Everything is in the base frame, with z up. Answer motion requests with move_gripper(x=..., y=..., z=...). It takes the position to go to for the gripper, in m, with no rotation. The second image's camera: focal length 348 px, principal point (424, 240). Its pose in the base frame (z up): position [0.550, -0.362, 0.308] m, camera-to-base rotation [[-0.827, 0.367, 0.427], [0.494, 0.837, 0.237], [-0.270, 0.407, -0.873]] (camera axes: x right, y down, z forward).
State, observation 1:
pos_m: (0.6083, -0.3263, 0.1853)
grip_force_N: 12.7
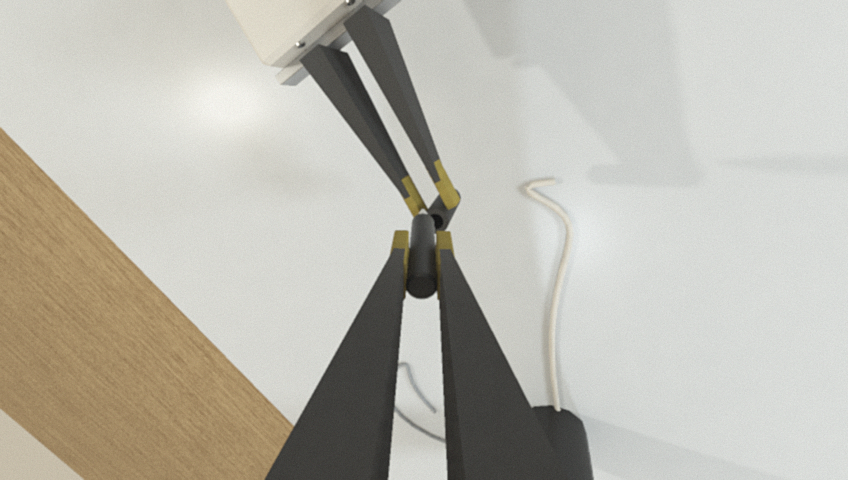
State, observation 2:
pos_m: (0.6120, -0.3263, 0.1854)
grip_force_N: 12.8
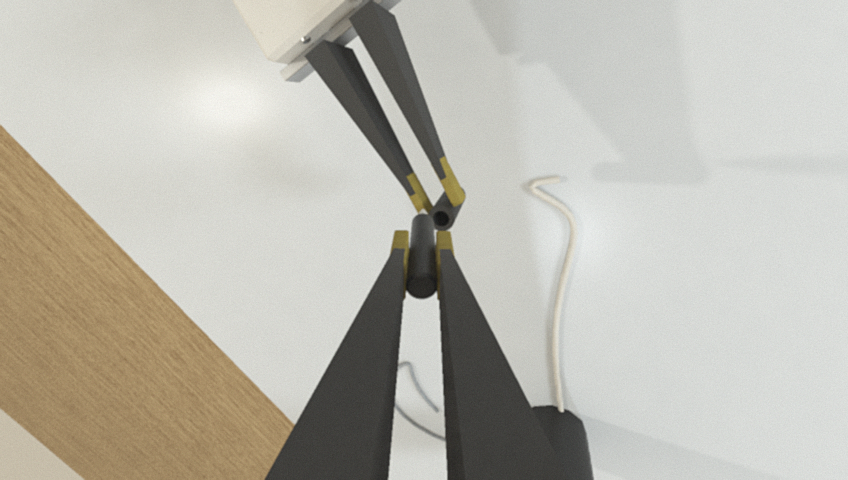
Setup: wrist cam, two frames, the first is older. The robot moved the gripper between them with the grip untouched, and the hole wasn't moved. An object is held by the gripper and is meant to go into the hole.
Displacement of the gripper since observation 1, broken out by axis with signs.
(0.0037, 0.0000, 0.0001)

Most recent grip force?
12.8 N

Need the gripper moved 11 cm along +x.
move_gripper(x=0.7220, y=-0.3263, z=0.1854)
